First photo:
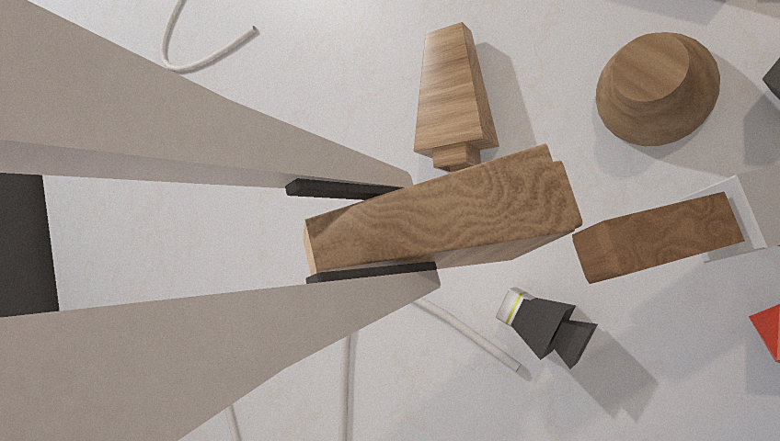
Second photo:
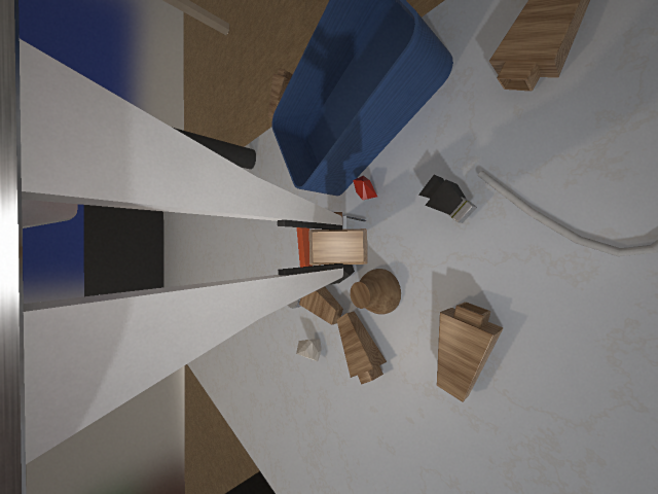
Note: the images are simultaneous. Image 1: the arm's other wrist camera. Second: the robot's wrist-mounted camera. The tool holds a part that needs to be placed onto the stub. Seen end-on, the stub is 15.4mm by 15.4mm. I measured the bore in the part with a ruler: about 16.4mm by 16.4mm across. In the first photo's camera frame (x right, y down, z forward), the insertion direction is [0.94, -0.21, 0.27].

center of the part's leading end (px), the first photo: [555, 201]
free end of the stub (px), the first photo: [590, 255]
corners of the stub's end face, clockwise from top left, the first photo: [572, 240], [595, 230], [609, 271], [585, 278]
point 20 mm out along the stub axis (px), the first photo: [528, 271]
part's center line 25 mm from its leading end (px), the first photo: [478, 218]
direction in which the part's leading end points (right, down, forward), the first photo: [0.95, -0.20, 0.26]
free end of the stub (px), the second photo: [332, 222]
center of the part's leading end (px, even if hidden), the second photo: [338, 246]
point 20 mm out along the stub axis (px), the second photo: [330, 219]
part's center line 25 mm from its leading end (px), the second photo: [338, 246]
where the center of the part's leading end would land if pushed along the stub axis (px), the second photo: [338, 246]
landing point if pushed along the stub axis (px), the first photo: [561, 200]
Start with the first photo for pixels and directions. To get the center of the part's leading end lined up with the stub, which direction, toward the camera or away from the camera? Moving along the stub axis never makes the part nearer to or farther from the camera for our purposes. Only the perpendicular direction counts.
toward
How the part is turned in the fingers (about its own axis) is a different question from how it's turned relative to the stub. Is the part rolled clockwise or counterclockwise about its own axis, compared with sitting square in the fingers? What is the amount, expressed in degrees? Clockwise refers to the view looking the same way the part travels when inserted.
0°
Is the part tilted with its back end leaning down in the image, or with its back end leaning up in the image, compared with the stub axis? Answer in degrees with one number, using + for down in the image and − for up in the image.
-1
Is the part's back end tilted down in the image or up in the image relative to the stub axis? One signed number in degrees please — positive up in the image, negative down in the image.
1
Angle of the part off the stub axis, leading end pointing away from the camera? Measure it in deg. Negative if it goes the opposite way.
-1
